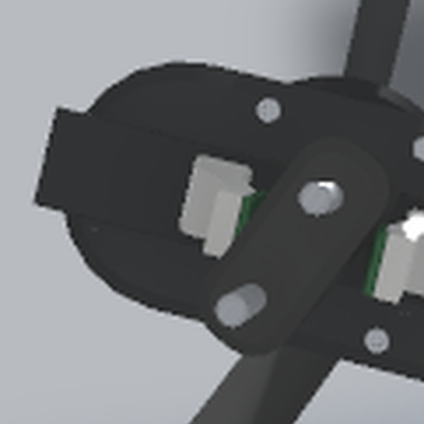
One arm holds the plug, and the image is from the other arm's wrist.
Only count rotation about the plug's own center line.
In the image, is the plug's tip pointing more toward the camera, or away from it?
Toward
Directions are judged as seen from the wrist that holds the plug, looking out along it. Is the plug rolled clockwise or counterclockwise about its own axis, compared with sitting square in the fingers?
Counterclockwise
